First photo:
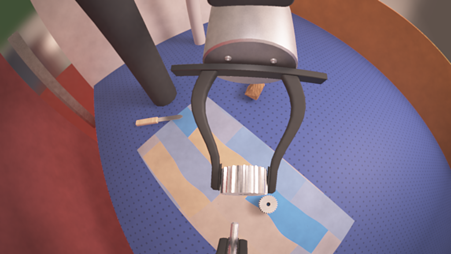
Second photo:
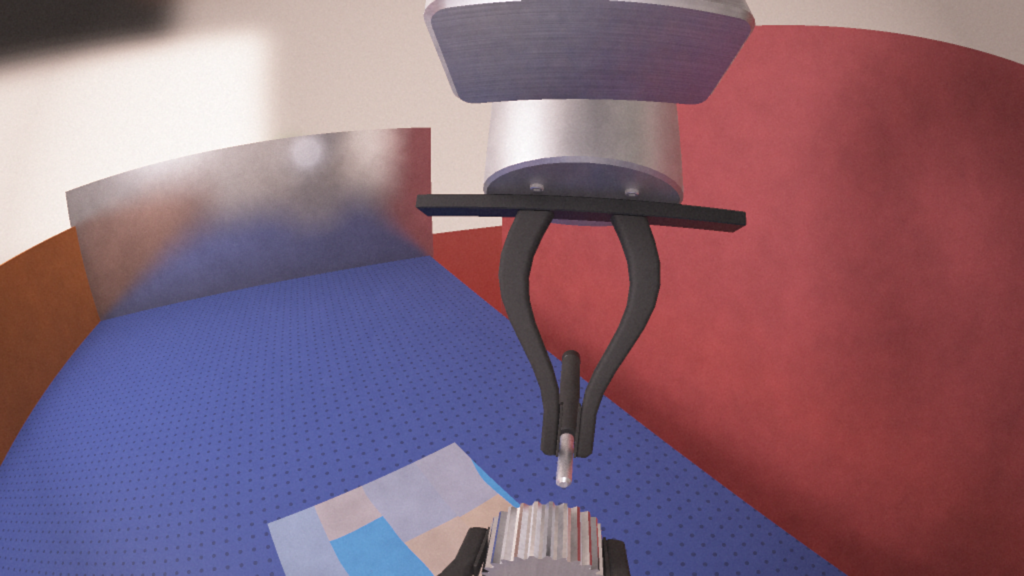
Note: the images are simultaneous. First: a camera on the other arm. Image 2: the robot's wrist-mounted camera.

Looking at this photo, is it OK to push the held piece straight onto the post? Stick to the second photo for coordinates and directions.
No. Tilt the held piece's tail end 3° to the left, pivoting on its leading end. Shift the held piece 0.004 m to the right. Then guide it straight on.
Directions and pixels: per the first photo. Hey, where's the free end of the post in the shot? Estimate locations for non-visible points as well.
x=235, y=222
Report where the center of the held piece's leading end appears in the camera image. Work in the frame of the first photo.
x=243, y=194
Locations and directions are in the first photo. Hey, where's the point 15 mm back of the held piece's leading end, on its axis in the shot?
x=243, y=175
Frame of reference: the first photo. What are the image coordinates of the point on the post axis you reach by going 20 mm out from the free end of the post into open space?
x=237, y=196
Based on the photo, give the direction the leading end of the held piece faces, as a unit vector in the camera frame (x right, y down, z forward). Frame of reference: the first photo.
[-0.04, 0.89, -0.46]
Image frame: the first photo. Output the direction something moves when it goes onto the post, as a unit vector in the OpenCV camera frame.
[-0.09, 0.89, -0.45]
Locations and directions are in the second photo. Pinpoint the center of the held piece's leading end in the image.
x=545, y=532
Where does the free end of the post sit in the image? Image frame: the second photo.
x=563, y=484
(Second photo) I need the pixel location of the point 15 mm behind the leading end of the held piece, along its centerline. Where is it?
x=543, y=571
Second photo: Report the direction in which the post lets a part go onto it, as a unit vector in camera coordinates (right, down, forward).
[0.15, -0.37, 0.92]
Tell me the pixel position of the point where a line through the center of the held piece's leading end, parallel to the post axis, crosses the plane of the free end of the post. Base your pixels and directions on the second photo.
x=551, y=483
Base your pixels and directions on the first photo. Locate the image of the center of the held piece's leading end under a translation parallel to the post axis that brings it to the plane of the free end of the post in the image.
x=241, y=222
